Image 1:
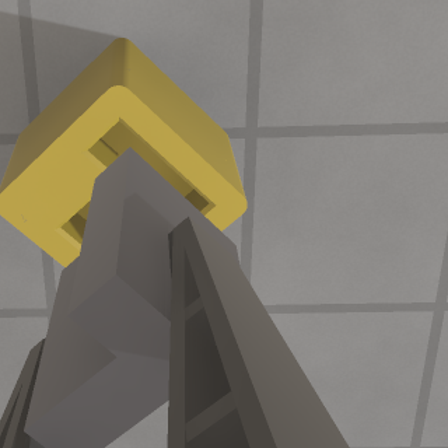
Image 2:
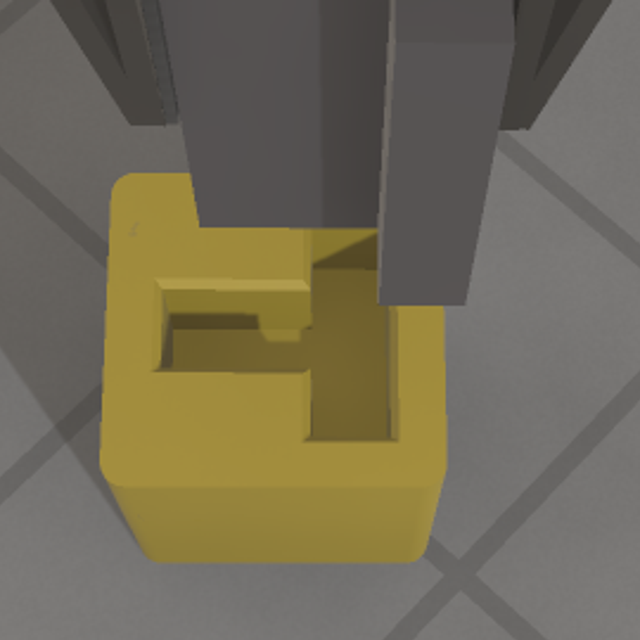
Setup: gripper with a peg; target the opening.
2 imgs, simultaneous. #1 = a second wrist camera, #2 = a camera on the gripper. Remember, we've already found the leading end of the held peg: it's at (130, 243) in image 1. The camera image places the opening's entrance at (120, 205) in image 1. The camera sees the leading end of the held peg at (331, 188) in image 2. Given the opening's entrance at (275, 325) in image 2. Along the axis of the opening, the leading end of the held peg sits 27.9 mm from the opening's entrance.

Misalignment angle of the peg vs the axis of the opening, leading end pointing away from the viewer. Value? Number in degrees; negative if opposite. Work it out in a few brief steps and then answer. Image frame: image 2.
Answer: If it were straight, the peg would be seen about 30° from end-on
It's seen about 32° from end-on
Its rear end leans 32 - 30 = 2° away from the viewer, so its leading end points toward the viewer
=> -2
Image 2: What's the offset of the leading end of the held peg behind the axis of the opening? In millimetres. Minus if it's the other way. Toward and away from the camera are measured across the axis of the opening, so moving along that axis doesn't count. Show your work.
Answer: Image 2: leading end at (331, 188), opening at (275, 325)
Image 1: leading end at (130, 243), opening at (120, 205)
Let g be the gap along the axis, d the offset away from image 2's camera, and s the offset to the right in image 2
s ≈ 7.2 mm
In image 2 it looks 13.9 mm out along the axis: 0.41 g + 0.91 d - 0.04 s = 13.9
In image 1 it looks 7.0 mm out along the axis: 0.48 g - 0.56 d - 0.68 s = 7.0
Solving: g = 28.2 mm, d = 2.9 mm
=> 2.9
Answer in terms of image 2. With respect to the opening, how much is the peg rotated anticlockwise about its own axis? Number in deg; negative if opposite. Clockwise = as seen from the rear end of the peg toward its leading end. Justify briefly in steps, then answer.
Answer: Across its leading end, its midline runs from (200, 186) to (461, 189)
Matched to the opening, that would run from (200, 186) to (461, 189)
So it's rolled about 0°
=> 0
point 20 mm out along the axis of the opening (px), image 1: (117, 253)
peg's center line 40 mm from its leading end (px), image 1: (118, 390)
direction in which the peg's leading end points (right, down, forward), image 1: [0.06, -0.39, 0.92]
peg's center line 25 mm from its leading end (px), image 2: (330, 32)
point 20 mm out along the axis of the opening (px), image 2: (268, 250)
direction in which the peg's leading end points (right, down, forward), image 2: [-0.03, 0.29, 0.96]
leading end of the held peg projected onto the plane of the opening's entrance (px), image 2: (331, 302)
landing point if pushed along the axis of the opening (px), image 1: (131, 176)
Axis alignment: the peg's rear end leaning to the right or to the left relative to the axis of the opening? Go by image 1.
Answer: left
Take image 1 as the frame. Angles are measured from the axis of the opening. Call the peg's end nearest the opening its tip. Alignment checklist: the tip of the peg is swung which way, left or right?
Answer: right
